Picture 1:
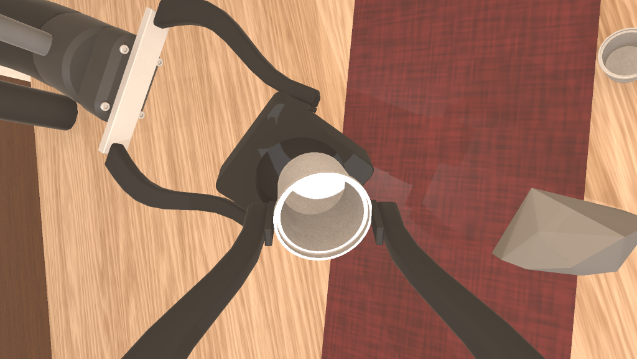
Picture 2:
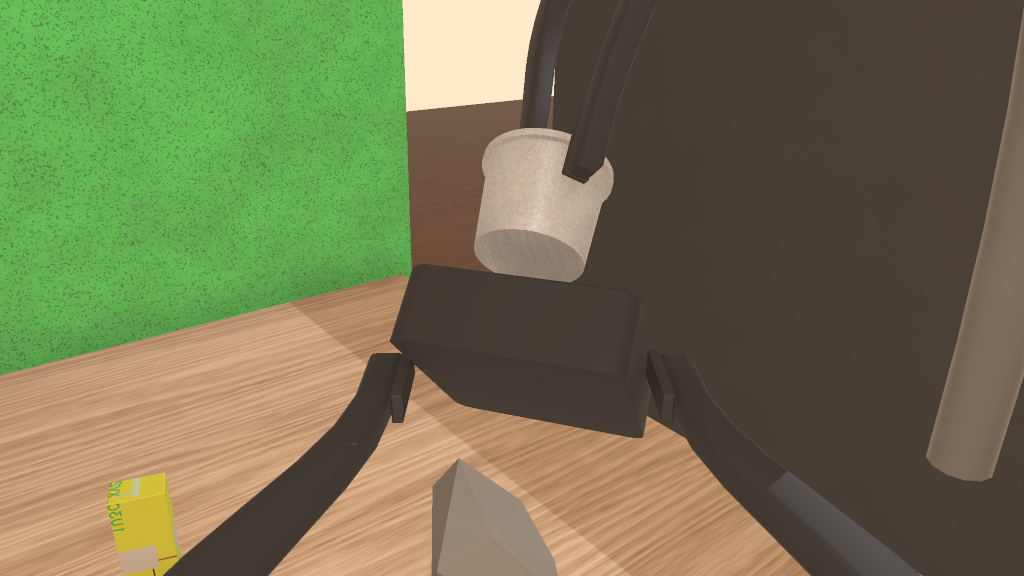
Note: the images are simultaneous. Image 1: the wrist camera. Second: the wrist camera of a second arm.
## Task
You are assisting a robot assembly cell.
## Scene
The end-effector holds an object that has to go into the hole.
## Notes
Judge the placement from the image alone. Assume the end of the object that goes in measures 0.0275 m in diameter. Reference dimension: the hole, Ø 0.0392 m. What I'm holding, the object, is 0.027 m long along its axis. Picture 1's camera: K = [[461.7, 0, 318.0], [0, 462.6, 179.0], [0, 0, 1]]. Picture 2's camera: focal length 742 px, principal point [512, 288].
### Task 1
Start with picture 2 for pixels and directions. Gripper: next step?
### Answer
Swing the object's tail end 5 deg towards the camera, pivoting on its leading end. Shift the object 6.8 mm right. Then push it straight in.
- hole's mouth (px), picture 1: [301, 180]
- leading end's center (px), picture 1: [312, 184]
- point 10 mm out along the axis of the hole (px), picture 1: [301, 190]
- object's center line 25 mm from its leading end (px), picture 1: [322, 216]
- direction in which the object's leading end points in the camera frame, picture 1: [-0.15, -0.42, 0.89]
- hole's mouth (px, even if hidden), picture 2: [541, 325]
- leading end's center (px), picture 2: [528, 259]
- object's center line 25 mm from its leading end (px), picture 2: [546, 175]
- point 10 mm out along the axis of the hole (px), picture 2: [550, 286]
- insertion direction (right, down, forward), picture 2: [-0.23, 0.91, -0.35]
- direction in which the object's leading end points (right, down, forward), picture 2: [-0.20, 0.88, -0.43]
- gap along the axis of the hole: 16.4 mm
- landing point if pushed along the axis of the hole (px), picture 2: [513, 321]
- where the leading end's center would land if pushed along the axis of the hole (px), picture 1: [310, 168]
